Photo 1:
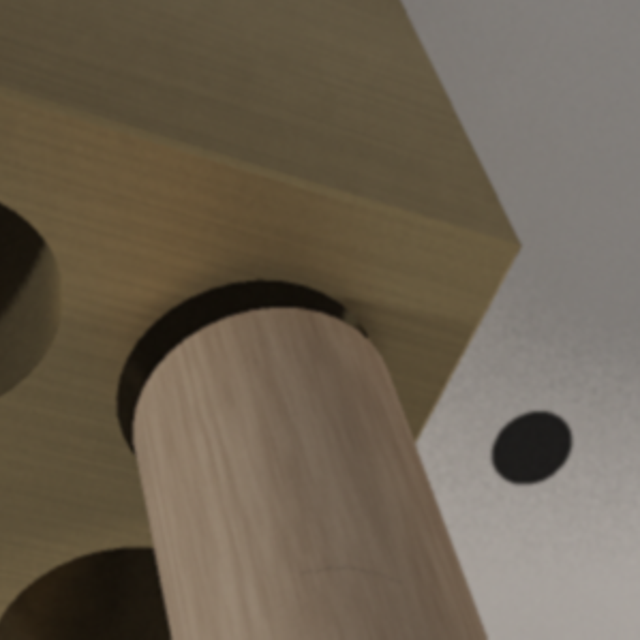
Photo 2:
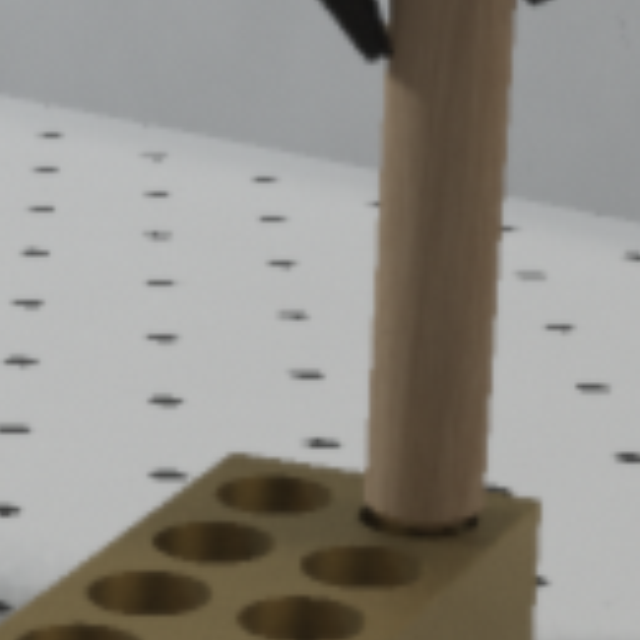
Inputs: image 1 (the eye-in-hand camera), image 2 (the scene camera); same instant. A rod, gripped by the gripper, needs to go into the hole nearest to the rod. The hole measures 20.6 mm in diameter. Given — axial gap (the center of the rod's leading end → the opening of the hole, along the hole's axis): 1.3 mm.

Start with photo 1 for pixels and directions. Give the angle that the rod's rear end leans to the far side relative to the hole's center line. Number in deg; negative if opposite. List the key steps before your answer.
Tip at (261, 403)
20 mm back along its center line: (306, 560)
If it were straight, that would be at (303, 559)
The difference has a component of 2.0 px to the far side
At about 10.78 px/mm, that's 2.0 / 10.78 = 0.2 mm
Its rear end leans asin(0.2 / 20) = 1° that way, so its tip points to the near side
Final answer: 1
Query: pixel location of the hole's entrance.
(248, 390)
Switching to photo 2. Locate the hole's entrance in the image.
(418, 517)
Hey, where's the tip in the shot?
(423, 511)
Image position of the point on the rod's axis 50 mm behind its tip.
(439, 226)
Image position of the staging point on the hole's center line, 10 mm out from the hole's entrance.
(420, 462)
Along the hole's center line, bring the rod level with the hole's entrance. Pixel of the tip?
(423, 518)
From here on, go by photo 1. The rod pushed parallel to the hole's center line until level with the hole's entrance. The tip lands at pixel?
(259, 394)
